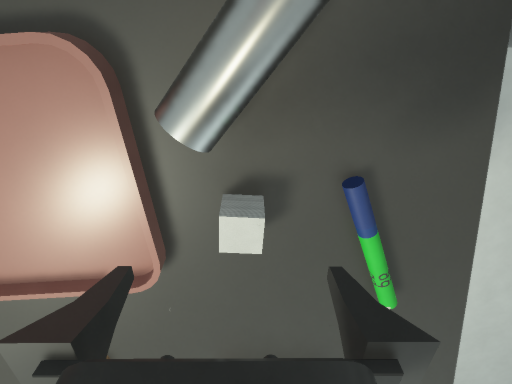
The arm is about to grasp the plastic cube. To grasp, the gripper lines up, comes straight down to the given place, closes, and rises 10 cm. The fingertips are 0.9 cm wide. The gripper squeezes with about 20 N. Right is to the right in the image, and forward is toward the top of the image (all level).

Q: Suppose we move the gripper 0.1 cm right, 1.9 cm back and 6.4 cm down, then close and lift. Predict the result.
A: It's held firmly, and lifts cleanly.

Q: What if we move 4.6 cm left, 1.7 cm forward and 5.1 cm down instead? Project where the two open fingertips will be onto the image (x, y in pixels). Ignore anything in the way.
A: (84, 195) and (243, 196)

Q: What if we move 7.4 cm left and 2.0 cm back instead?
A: (5, 299) and (191, 299)

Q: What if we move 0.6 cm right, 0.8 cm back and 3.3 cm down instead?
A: (163, 242) and (324, 243)

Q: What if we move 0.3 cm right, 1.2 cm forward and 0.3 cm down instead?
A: (136, 249) and (335, 250)

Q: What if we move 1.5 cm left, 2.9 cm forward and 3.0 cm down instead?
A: (114, 194) and (295, 195)

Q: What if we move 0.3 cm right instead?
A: (139, 271) and (334, 272)

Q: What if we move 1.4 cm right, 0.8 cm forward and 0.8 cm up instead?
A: (152, 269) and (360, 270)

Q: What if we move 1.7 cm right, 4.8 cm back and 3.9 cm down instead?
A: (190, 281) and (331, 281)
